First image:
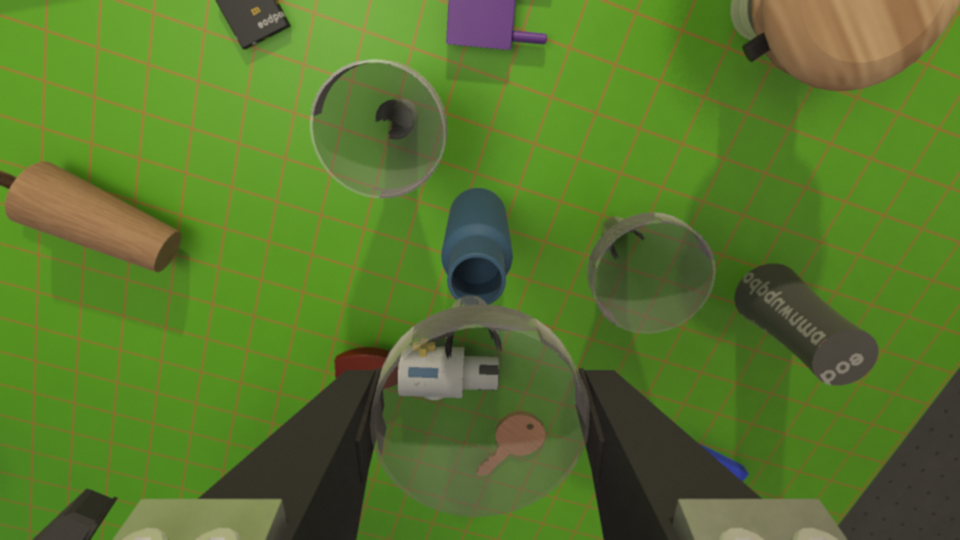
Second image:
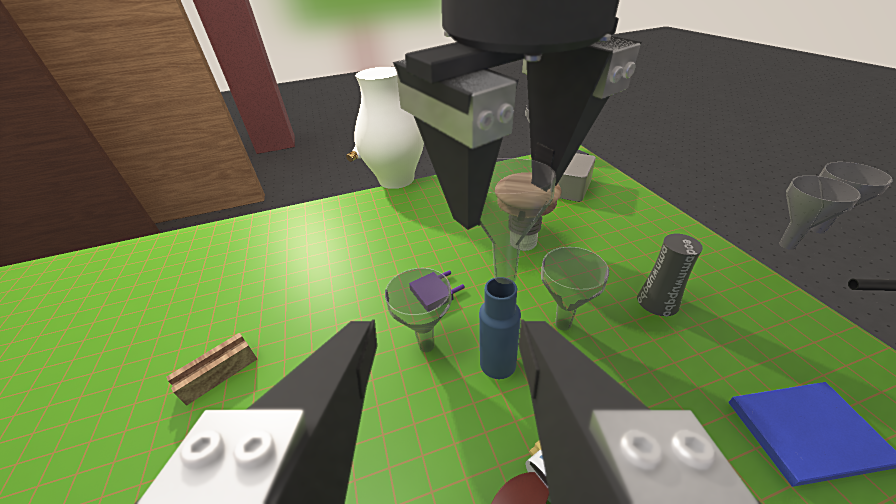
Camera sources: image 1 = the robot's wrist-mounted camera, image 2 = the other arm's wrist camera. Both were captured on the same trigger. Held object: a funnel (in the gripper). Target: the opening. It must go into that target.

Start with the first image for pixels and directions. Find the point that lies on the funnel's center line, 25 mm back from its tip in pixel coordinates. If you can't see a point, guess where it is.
(473, 349)
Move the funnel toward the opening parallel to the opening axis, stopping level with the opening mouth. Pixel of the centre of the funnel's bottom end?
(470, 295)
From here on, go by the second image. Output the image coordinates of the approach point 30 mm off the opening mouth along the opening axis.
(502, 247)
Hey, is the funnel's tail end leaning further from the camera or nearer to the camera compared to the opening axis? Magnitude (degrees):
6 degrees further
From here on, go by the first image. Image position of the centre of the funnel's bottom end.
(469, 313)
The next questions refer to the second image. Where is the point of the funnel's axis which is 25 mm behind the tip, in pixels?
(506, 238)
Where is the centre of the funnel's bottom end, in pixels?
(505, 277)
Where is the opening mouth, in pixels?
(500, 287)
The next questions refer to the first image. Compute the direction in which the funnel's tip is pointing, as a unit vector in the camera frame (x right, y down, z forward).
[-0.06, -0.29, 0.96]
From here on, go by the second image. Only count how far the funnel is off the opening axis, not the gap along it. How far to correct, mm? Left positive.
2 mm
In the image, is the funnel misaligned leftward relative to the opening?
No
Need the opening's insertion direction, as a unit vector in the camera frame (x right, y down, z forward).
[0.06, 0.77, 0.64]
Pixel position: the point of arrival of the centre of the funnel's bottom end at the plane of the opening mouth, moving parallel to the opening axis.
(504, 294)
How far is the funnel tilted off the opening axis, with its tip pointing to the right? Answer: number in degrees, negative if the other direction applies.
1
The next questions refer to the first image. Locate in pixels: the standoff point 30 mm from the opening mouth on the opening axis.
(475, 324)
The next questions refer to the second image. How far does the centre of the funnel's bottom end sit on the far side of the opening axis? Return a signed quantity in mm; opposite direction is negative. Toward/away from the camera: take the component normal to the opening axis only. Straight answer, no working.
-5
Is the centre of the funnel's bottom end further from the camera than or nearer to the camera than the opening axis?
Nearer
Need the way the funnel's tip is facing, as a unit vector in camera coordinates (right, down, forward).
[0.07, 0.83, 0.55]
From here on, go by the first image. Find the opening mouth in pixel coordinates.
(476, 281)
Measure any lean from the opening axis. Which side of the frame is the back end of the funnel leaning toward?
Right
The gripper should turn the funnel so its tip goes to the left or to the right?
So the tip goes to the right.
